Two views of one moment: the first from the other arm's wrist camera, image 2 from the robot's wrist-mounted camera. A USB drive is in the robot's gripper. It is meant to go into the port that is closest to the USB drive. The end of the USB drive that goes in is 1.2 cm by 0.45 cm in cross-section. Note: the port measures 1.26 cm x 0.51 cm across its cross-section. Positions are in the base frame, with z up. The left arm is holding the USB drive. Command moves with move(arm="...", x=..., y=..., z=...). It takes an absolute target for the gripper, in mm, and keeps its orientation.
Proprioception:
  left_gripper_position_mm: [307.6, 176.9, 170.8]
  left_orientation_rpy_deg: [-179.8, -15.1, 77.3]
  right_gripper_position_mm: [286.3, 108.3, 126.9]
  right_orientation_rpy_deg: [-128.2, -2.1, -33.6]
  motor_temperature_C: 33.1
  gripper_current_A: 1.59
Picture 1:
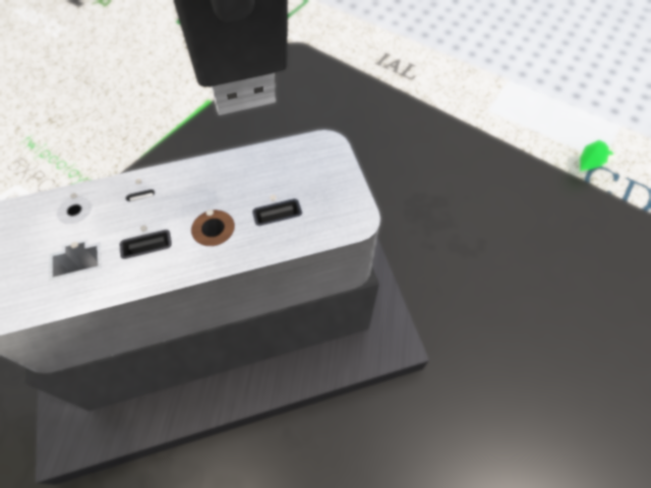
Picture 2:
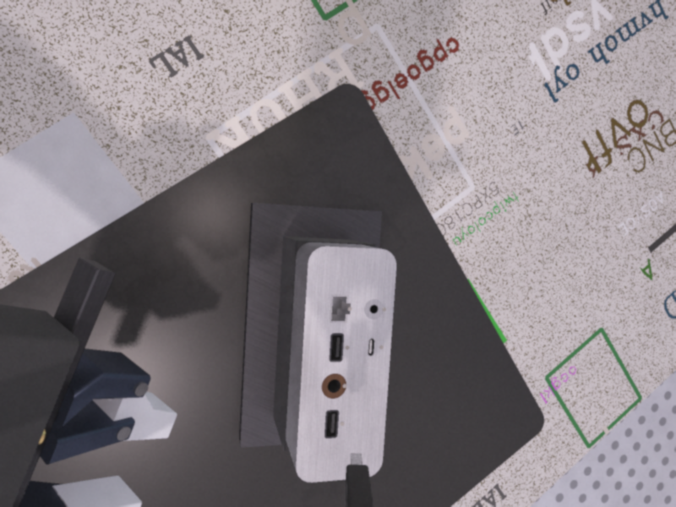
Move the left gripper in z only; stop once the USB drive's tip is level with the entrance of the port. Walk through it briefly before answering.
Now at [307.6, 176.9, 170.8]
Move by [0.0, 0.0, -45.5]
x: 307.6 + 0.0 = 307.6
y: 176.9 + 0.0 = 176.9
z: 170.8 - 45.5 = 125.3
=> move(arm="left", x=307.6, y=176.9, z=125.3)

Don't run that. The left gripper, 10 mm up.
move(arm="left", x=307.6, y=176.9, z=180.8)
